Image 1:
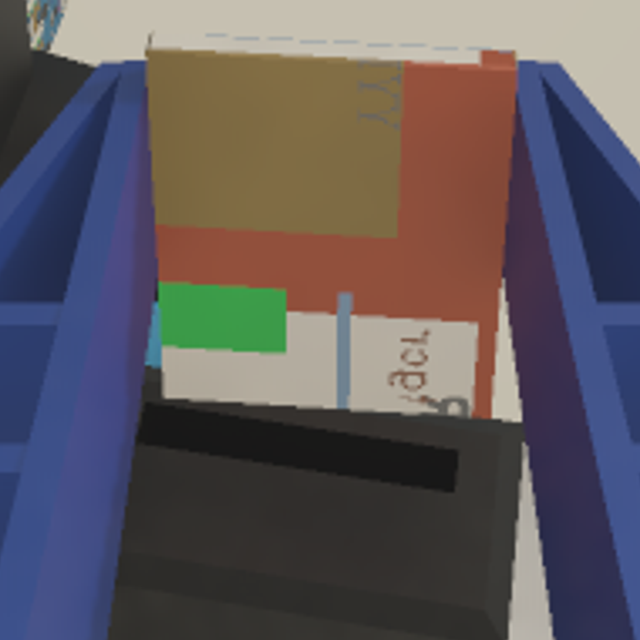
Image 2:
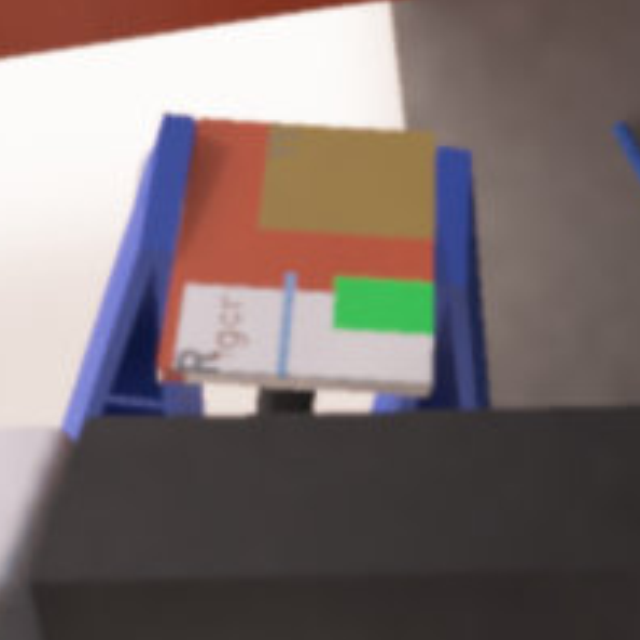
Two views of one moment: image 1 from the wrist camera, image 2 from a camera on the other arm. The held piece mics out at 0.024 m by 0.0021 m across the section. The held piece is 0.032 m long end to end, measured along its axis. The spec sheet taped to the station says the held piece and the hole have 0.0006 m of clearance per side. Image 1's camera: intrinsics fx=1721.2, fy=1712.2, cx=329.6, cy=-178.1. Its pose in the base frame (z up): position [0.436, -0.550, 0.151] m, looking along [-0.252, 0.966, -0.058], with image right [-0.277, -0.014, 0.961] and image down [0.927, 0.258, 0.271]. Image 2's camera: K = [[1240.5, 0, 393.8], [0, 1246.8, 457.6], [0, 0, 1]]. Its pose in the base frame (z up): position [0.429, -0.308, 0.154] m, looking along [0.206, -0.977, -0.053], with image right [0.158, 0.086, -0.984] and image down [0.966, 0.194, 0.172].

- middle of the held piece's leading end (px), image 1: (327, 399)
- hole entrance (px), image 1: (297, 446)
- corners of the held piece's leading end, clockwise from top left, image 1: (168, 378), (490, 398), (490, 420), (164, 399)
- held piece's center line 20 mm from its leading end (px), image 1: (329, 191)
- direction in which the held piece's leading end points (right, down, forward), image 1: [-0.01, 0.87, 0.48]
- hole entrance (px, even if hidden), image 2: (318, 454)
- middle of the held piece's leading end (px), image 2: (294, 383)
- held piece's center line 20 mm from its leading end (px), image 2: (309, 216)
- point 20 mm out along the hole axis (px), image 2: (325, 331)
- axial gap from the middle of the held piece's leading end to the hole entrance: 10.6 mm
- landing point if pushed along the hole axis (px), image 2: (288, 452)
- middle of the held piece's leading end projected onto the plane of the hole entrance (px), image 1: (327, 449)
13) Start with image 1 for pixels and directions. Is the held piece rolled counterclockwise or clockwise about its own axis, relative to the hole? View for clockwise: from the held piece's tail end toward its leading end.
counterclockwise
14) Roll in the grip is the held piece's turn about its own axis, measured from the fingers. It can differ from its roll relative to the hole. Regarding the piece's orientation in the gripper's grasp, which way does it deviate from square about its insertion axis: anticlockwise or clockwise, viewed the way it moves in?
Clockwise
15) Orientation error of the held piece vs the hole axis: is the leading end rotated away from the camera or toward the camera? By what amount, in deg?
toward, 22°
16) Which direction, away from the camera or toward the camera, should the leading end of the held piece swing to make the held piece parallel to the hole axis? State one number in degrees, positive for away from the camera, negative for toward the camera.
22
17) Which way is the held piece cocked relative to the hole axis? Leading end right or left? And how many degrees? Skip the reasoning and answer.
left, 1°
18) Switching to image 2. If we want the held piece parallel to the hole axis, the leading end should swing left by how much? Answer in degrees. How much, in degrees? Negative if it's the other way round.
0
